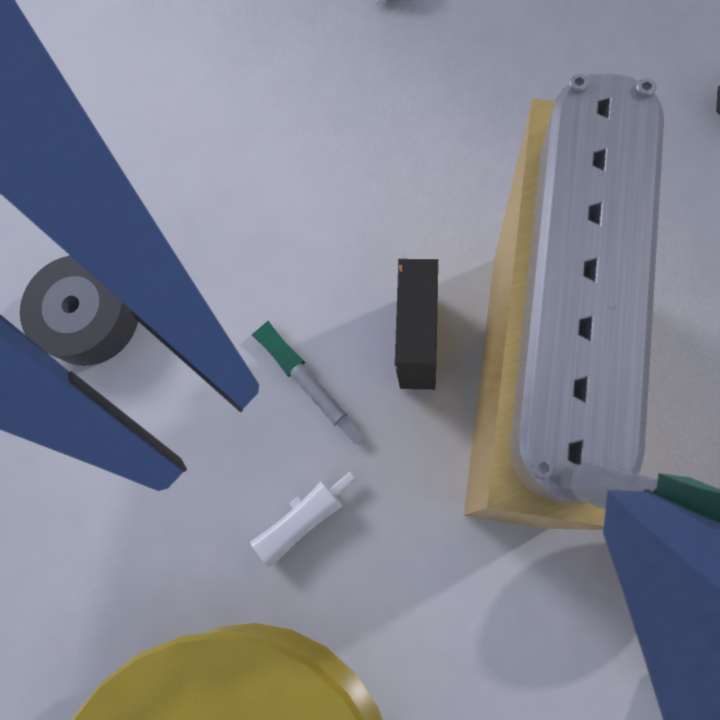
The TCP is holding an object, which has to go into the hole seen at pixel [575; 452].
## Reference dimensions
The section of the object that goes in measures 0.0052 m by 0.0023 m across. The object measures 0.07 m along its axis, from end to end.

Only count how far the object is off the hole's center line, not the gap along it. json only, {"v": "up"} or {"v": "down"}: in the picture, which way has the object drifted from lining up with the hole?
{"v": "down"}

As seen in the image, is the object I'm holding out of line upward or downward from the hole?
downward

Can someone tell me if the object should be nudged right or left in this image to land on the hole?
It should be nudged right.

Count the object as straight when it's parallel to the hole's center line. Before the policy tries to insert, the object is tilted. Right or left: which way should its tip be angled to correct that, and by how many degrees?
Right, 8 degrees

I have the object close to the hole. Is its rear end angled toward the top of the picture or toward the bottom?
Bottom

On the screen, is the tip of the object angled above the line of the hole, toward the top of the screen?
Yes

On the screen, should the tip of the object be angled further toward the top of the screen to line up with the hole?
No
